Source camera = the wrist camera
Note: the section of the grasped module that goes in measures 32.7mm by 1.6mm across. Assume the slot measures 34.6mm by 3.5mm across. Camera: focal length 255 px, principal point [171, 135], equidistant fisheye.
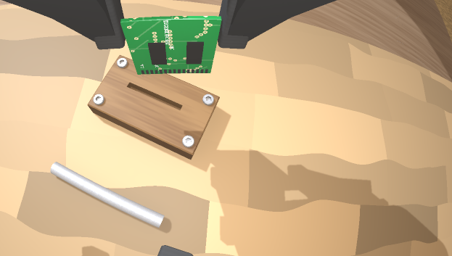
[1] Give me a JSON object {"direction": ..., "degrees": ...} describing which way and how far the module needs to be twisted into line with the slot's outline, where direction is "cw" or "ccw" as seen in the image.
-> {"direction": "cw", "degrees": 26}
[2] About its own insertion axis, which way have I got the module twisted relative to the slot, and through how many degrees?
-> Counterclockwise, through 26 degrees.
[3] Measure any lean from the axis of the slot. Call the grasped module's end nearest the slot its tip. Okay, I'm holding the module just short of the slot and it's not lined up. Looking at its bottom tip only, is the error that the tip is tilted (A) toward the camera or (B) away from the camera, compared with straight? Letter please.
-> B
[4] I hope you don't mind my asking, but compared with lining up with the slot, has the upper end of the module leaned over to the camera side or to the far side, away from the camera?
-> Camera side
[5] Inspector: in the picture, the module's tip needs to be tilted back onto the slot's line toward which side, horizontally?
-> Left
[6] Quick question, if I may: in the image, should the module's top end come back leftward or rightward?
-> It should come back 3° rightward.
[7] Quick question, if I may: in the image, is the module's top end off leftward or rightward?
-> It is off 3° leftward.
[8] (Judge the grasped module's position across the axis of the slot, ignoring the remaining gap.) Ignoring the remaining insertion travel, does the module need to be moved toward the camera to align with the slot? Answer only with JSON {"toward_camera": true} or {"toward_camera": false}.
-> {"toward_camera": false}
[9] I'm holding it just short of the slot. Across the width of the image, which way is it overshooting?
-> To the right.
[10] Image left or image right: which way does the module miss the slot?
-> Image right
